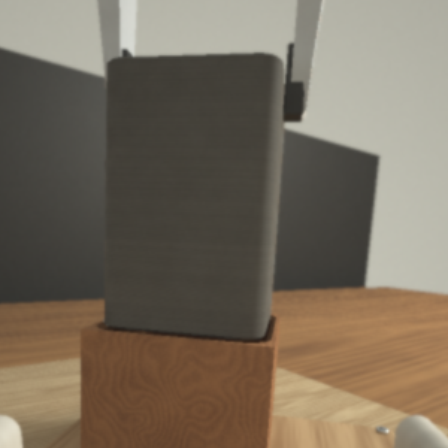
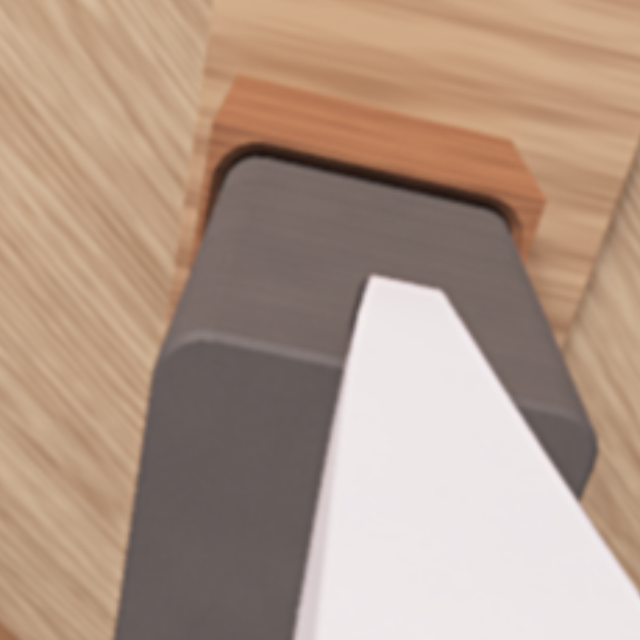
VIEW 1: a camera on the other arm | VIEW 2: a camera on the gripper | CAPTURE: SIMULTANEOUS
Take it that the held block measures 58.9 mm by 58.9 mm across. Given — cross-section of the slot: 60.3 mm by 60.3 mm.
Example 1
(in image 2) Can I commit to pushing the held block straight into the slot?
Yes. It's lined up and straight, so push it straight in.
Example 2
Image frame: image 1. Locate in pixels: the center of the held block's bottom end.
[195, 320]
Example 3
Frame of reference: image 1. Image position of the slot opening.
[195, 320]
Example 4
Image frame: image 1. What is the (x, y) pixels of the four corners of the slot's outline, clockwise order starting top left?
[94, 328], [149, 304], [272, 314], [264, 343]
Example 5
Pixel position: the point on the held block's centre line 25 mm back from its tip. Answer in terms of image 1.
[198, 259]
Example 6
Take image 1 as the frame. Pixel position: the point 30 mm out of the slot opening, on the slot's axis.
[199, 246]
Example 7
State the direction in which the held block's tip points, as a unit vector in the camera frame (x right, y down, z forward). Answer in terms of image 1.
[-0.05, 0.99, 0.16]
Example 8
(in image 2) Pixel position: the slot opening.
[342, 321]
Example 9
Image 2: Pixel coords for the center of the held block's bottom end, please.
[342, 321]
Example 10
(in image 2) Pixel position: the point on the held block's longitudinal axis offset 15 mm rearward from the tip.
[342, 349]
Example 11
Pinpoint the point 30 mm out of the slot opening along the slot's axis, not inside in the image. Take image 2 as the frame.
[341, 380]
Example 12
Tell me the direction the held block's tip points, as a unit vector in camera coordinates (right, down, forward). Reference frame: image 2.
[0.03, -0.54, 0.84]
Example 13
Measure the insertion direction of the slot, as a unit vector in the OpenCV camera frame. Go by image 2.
[0.03, -0.54, 0.84]
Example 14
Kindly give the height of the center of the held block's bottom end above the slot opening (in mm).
0.1
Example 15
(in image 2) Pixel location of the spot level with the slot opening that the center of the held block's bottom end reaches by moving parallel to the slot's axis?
[342, 321]
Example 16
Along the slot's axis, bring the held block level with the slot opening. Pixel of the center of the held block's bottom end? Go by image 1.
[195, 320]
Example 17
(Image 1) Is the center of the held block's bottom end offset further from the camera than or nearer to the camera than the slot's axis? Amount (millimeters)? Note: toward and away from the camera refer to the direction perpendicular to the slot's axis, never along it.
0.0 mm
